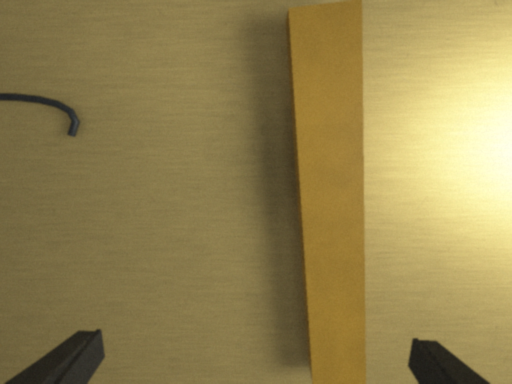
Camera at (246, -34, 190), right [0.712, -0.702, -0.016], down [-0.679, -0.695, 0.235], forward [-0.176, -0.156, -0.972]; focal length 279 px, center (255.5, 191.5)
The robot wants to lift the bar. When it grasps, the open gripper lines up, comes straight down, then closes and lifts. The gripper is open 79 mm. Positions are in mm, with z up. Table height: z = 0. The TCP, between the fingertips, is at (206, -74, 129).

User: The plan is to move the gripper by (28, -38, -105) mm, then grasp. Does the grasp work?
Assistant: No.

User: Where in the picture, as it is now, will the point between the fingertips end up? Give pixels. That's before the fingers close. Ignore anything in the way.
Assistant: (333, 227)
